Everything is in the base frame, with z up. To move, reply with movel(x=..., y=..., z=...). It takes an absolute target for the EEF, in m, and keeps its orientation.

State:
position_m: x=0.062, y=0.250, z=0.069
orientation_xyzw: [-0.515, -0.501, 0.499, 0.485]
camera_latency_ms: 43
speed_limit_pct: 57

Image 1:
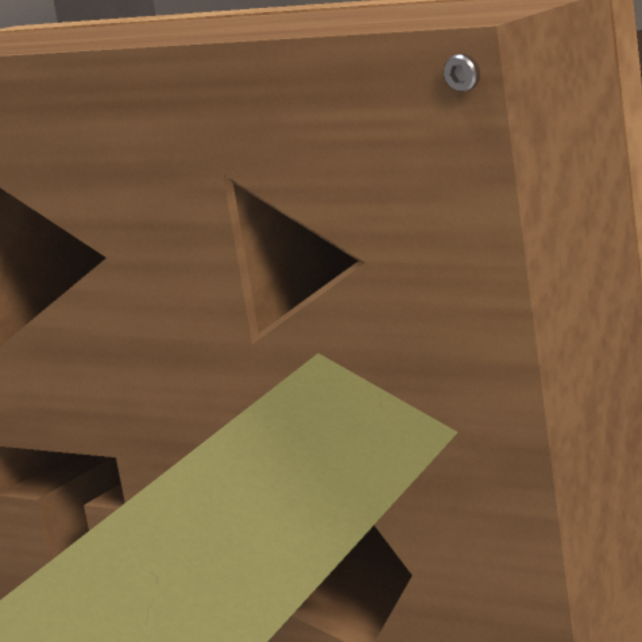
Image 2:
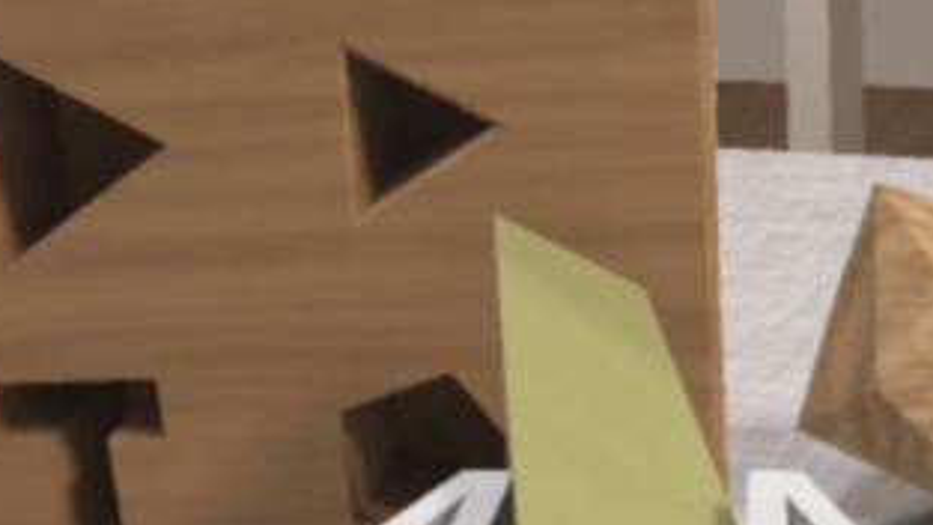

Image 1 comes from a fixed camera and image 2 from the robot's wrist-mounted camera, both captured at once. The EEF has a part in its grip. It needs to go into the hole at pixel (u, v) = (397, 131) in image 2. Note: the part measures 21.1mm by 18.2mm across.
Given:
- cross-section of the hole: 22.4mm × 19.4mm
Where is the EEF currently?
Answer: x=0.062, y=0.250, z=0.069
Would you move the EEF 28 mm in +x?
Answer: movel(x=0.090, y=0.250, z=0.069)
